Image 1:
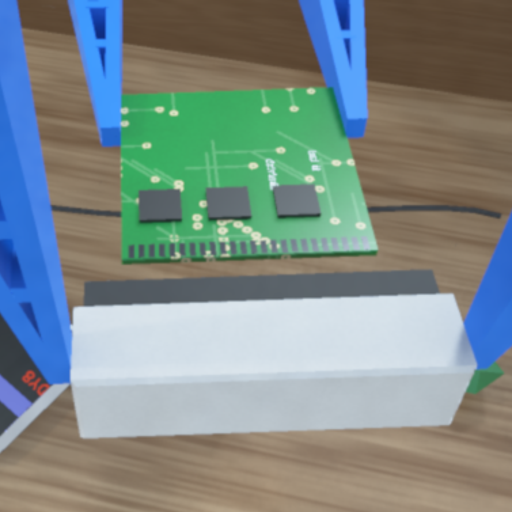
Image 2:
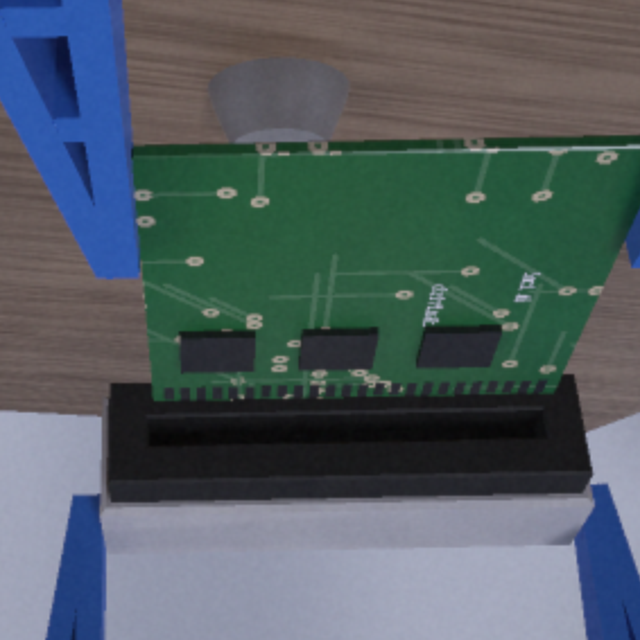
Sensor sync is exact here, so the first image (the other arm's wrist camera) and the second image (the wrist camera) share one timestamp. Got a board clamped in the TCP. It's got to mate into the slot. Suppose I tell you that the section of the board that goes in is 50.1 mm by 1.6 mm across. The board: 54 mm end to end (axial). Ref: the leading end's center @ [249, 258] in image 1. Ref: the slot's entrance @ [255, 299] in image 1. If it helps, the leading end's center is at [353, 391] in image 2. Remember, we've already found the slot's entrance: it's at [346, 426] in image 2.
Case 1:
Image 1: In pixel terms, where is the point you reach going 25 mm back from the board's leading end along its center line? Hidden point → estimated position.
[238, 174]

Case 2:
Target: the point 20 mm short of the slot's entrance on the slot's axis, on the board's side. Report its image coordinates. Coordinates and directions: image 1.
[245, 225]

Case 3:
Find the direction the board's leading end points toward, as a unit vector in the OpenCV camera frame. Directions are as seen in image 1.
[0.03, 0.77, -0.64]

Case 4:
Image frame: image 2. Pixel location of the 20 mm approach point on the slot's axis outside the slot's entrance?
[359, 359]

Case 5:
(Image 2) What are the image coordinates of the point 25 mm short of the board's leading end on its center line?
[370, 295]

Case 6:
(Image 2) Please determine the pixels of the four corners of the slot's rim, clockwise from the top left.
[147, 417], [542, 409], [547, 436], [147, 444]

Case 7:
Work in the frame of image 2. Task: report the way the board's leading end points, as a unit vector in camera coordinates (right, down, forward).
[0.01, 0.57, 0.82]

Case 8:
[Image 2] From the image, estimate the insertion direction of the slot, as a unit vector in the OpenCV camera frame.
[0.01, 0.57, 0.82]

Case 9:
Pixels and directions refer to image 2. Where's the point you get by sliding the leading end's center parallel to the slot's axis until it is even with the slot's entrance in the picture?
[346, 426]

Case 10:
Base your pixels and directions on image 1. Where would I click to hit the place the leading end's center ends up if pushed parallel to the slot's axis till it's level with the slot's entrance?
[255, 299]

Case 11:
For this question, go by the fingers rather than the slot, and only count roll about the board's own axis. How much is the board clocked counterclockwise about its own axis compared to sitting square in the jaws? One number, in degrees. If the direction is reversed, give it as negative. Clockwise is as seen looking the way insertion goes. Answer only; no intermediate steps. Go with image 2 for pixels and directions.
0

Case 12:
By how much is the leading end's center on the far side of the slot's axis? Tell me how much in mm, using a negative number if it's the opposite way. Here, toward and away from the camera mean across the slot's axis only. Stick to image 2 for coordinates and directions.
0
